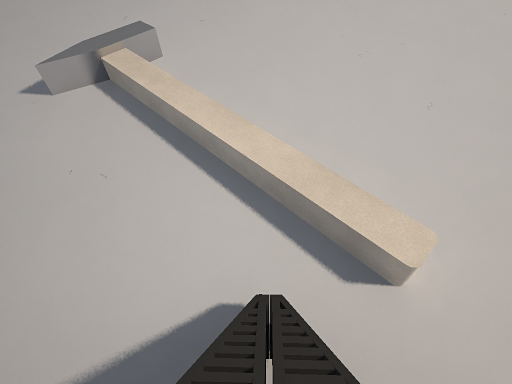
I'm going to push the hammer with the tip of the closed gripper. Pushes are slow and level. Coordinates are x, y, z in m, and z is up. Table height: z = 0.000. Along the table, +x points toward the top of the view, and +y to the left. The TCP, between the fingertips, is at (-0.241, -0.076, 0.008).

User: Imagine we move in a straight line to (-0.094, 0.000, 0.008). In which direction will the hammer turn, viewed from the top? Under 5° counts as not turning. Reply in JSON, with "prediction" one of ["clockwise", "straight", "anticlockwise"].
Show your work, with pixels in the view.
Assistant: The push goes from (269, 310) to (153, 92).
In the view, it goes mostly up.
The center of mass is at (125, 63). Projected to the push's height, it's at (127, 67).
The push's line passes right of the center of mass.
Pushing up, right of the center of mass, turns it counterclockwise.
Answer: {"prediction": "anticlockwise"}

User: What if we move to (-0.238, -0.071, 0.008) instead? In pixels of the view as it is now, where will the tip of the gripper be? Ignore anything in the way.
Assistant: (256, 303)

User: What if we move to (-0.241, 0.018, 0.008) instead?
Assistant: (18, 312)

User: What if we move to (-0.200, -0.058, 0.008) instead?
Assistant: (228, 219)

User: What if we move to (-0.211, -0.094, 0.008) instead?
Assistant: (311, 237)

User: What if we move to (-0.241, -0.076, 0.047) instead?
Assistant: (269, 260)
